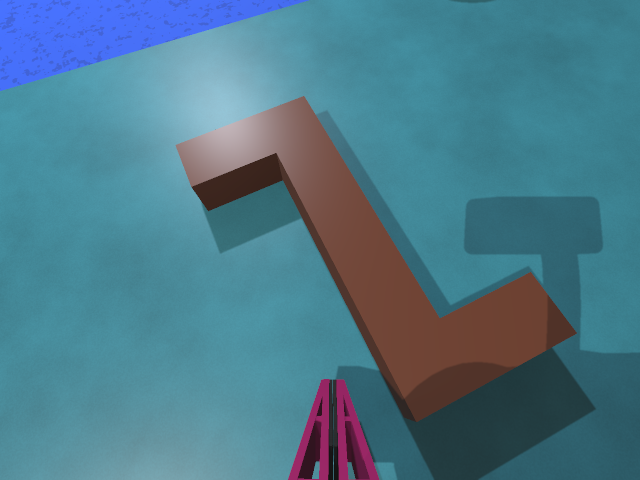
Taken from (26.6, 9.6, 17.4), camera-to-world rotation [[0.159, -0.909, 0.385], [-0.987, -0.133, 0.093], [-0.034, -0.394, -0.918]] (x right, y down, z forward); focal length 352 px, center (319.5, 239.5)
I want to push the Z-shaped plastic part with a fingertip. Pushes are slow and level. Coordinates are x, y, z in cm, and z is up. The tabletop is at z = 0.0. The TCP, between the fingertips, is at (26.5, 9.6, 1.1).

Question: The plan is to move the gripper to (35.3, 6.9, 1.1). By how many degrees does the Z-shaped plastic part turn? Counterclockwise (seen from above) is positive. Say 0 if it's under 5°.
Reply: 32
